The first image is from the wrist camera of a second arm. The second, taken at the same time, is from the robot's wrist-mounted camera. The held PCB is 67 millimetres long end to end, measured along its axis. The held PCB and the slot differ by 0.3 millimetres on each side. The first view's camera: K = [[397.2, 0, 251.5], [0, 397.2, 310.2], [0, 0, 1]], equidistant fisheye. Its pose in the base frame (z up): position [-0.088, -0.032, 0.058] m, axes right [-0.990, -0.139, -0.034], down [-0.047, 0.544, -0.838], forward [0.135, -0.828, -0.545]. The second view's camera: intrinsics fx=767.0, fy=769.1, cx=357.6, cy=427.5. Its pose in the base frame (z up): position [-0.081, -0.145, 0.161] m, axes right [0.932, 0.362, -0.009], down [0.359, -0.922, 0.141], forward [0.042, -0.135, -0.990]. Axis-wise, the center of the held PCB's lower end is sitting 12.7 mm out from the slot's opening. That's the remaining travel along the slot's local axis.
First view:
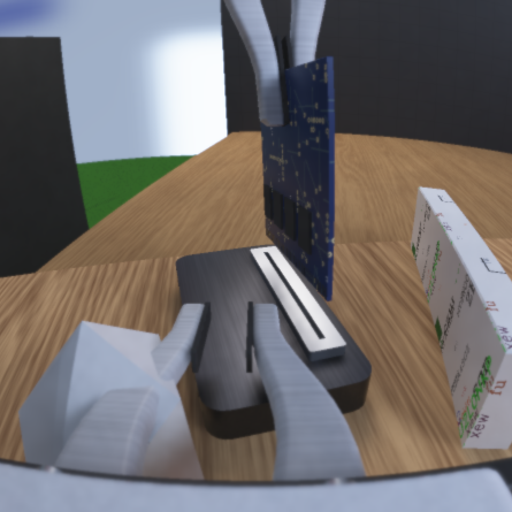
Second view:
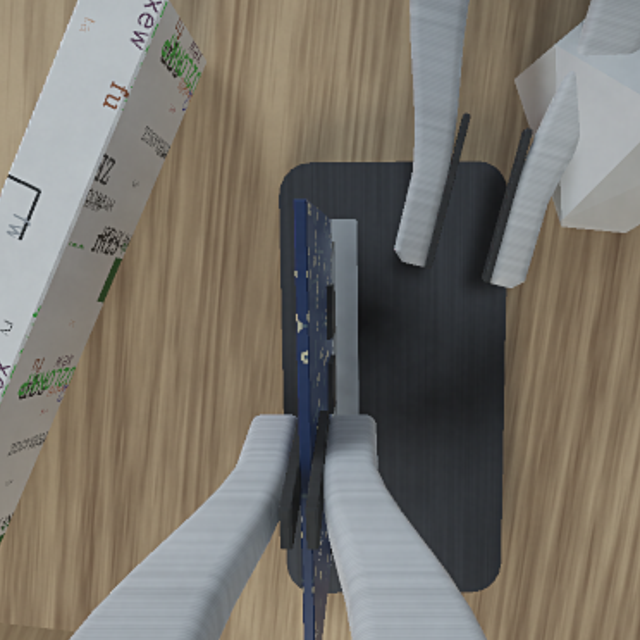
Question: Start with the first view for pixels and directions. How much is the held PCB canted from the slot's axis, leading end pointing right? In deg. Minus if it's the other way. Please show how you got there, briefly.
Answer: Leading end at (292, 261)
50 mm back along its center line: (288, 119)
If it were straight, that would be at (292, 119)
The difference has a component of 3.9 px left
At about 3.15 px/mm, that's 3.9 / 3.15 = 1.2 mm
Its back end leans asin(1.2 / 50) = 1° that way, so its leading end points right
=> +1

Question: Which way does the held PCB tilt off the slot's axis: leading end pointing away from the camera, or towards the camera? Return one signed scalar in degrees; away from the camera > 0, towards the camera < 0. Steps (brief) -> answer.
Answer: If it were straight, the held PCB would be seen about 64° from end-on
It's seen about 69° from end-on
Its back end leans 69 - 64 = 5° away from the camera, so its leading end points towards the camera
=> -5

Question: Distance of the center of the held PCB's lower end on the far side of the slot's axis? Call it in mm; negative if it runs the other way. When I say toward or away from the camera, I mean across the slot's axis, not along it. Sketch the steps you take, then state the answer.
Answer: Leading end at (292, 261), slot at (289, 287)
Gap along the axis ≈ 12.7 mm
Pushed straight in, it lands at (291, 291)
Its miss has a component of 4.2 px towards the camera
Scale that way ≈ 1.32 px/mm
Offset = 4.2 / 1.32 = 3.2 mm
=> -3.2
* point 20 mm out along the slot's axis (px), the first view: (289, 238)
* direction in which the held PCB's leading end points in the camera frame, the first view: [0.05, 0.88, 0.47]
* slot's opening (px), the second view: (331, 391)
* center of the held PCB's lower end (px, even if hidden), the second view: (329, 381)
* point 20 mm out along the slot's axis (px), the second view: (327, 400)
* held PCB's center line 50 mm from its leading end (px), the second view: (314, 435)
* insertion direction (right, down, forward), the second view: [0.01, -0.14, 0.99]
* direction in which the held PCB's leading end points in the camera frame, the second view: [0.01, -0.23, 0.97]
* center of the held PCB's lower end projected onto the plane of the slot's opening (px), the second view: (332, 376)

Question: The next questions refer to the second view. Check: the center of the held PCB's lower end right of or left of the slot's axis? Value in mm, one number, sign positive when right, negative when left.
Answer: +0.1
